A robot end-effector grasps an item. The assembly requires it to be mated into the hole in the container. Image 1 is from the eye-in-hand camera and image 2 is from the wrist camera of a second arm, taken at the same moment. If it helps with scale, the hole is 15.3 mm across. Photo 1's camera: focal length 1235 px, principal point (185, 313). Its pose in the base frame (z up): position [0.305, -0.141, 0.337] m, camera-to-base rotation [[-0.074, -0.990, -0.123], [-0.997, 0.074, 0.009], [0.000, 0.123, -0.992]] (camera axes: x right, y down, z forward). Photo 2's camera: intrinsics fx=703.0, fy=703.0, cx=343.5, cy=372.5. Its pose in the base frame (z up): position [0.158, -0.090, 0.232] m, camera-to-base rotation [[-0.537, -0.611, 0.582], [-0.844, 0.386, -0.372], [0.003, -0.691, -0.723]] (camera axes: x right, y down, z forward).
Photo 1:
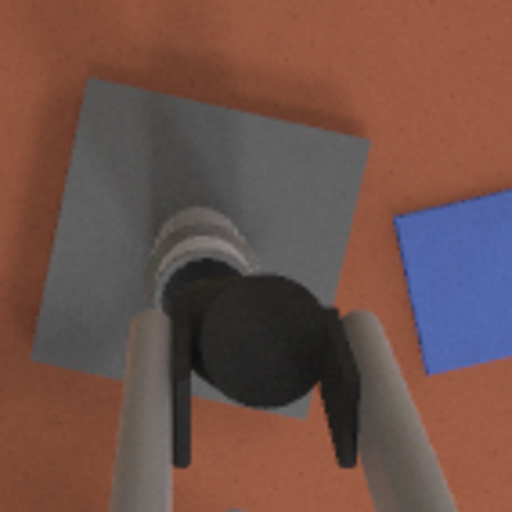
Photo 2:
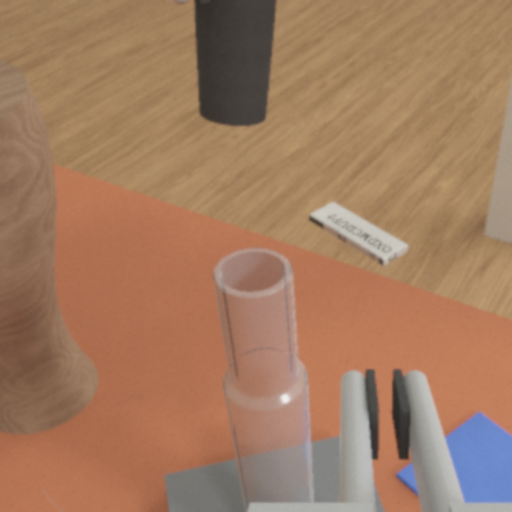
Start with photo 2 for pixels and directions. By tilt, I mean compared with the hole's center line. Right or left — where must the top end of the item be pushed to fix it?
It must be pushed to the left.
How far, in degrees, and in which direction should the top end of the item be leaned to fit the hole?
8° to the left
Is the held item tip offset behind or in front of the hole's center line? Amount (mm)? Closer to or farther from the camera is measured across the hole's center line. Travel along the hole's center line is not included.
1.2 mm behind
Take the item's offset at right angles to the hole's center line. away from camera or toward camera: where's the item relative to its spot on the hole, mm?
away from camera, 1.2 mm
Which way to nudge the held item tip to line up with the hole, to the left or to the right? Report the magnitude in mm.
0.3 mm right
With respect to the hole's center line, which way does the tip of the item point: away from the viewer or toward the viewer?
Toward
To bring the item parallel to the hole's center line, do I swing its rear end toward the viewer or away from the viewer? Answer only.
Toward
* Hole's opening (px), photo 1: (206, 303)
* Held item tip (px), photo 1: (211, 325)
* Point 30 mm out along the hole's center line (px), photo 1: (209, 327)
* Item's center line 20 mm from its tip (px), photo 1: (242, 334)
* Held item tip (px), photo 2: (232, 114)
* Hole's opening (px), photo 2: (252, 271)
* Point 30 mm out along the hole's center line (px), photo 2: (239, 153)
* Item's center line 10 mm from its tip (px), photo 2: (234, 61)
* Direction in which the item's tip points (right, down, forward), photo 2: [-0.12, 0.79, 0.61]
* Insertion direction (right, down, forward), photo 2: [0.00, 0.69, 0.72]
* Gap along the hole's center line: 37.8 mm
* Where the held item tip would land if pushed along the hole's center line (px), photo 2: (250, 268)
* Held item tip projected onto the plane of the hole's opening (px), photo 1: (206, 296)
